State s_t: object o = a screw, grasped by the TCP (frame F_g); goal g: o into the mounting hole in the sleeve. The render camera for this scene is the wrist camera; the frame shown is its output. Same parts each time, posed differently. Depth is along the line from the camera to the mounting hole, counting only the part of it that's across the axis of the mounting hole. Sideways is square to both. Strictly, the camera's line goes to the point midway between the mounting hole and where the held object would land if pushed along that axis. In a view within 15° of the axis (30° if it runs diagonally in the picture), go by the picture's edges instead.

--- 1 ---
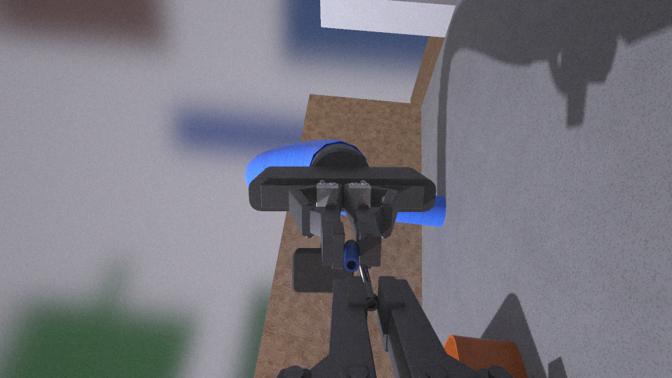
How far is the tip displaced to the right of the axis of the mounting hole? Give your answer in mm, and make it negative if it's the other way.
5

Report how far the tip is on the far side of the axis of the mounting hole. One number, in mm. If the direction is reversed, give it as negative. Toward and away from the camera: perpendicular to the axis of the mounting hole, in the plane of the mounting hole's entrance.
1

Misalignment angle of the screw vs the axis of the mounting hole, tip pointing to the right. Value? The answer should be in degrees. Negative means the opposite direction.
-3

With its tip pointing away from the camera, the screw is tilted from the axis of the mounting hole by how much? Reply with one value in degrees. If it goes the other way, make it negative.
-1

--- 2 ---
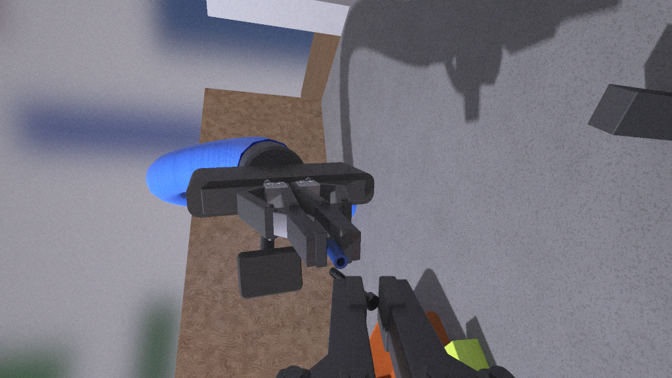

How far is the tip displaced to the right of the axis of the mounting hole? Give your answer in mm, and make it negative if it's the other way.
-7

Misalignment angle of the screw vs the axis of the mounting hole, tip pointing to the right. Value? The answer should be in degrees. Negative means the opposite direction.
-16

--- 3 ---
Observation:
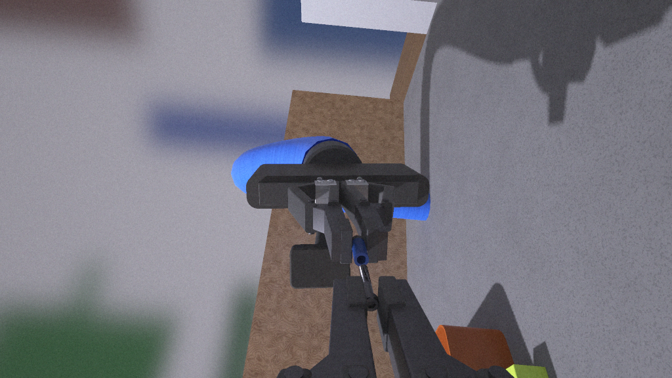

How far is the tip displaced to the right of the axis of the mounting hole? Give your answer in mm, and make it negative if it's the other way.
0

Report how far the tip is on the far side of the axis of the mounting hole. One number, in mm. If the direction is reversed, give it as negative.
0

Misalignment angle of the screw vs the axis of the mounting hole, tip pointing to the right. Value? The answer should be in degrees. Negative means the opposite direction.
0

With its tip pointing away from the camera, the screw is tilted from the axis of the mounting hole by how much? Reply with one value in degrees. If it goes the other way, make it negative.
0

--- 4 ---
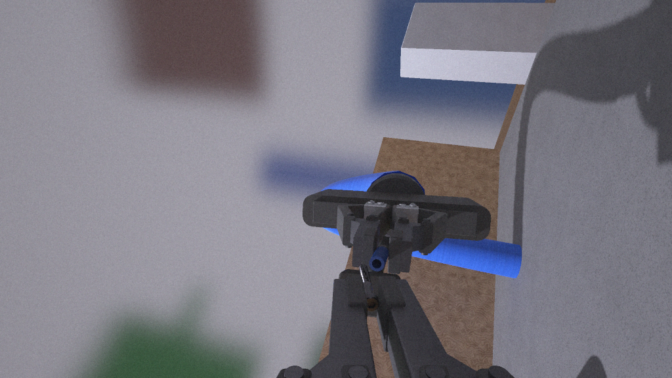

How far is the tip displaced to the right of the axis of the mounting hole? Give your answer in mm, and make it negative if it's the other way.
-4

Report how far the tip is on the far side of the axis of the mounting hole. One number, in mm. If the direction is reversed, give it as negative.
3

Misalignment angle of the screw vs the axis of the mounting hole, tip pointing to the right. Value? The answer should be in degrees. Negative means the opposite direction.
-18

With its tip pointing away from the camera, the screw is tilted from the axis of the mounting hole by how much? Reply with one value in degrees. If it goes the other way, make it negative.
-1

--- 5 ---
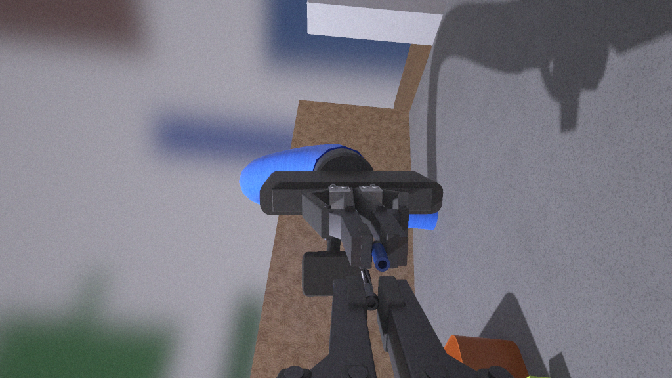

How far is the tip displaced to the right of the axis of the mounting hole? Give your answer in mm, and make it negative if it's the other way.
-9

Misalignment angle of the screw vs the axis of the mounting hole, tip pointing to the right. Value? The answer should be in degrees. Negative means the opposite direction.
0

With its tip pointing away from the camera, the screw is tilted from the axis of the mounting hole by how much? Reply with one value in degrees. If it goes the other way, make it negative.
3

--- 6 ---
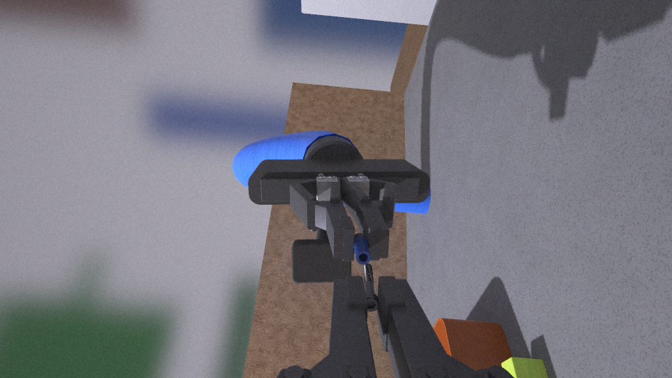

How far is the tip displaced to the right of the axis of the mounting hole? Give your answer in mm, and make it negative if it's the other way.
1

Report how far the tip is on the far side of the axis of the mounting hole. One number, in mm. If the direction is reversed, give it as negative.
-1

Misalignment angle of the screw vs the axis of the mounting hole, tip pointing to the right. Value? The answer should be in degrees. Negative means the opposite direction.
4

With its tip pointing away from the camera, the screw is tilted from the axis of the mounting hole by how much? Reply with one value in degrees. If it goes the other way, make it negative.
1

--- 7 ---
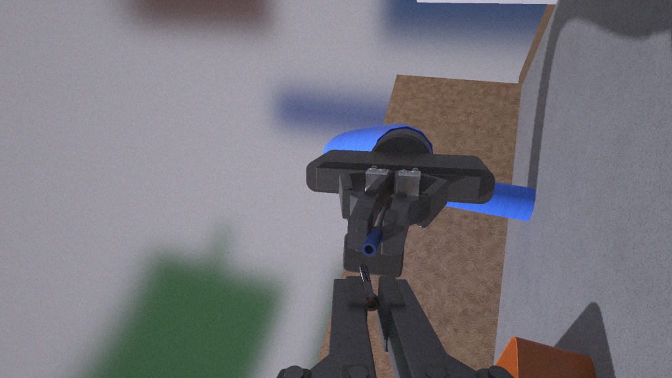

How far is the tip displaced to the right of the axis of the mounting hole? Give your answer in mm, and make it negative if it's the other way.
1

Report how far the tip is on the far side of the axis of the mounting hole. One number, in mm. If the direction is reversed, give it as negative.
3

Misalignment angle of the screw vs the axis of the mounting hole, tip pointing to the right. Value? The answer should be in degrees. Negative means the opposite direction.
-16

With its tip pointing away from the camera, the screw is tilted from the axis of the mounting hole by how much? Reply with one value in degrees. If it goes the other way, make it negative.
9
